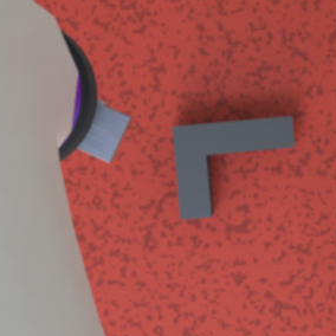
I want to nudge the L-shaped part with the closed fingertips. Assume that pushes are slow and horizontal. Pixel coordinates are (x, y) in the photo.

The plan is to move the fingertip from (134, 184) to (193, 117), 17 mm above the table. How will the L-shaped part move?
It slides, and turns clockwise by about 25° (seen from above).
